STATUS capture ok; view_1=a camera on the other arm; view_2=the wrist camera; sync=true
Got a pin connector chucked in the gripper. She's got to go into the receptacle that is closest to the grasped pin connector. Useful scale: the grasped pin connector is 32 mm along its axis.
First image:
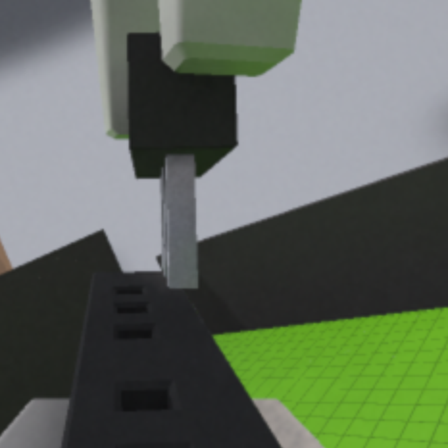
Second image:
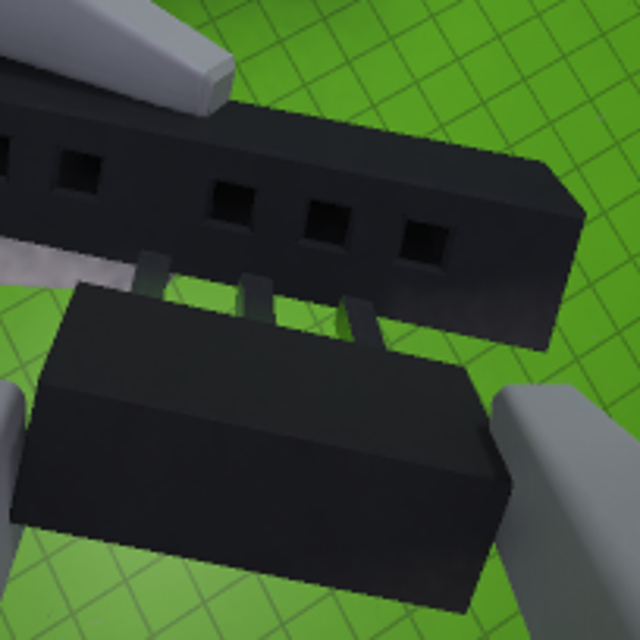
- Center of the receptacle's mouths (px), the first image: (132, 307)
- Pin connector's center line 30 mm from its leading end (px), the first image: (172, 87)

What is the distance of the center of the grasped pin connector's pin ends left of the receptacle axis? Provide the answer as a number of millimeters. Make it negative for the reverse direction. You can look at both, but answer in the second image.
+8
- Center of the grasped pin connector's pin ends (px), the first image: (176, 276)

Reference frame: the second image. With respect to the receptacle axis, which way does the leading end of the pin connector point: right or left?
Left
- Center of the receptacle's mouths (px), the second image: (327, 225)
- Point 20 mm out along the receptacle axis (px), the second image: (328, 311)

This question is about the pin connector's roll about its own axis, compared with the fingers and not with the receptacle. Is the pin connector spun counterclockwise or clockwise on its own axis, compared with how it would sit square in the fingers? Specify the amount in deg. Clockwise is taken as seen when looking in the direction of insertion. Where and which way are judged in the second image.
Clockwise, 13°
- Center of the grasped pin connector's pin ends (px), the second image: (253, 289)
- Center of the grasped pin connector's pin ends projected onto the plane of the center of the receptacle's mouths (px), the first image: (176, 319)

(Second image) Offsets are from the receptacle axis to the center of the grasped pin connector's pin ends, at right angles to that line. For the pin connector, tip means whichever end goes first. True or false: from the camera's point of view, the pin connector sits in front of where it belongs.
False

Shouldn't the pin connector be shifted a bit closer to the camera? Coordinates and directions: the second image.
Yes
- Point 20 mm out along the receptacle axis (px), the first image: (131, 190)
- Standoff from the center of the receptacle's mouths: 7 mm
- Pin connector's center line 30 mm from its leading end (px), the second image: (260, 488)

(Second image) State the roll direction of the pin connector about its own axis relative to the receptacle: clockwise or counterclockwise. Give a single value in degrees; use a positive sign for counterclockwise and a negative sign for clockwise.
-4

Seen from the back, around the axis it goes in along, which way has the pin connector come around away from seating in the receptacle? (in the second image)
Clockwise
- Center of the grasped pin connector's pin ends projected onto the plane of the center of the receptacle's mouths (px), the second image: (258, 261)
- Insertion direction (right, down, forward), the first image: [0.01, 1.00, 0.04]
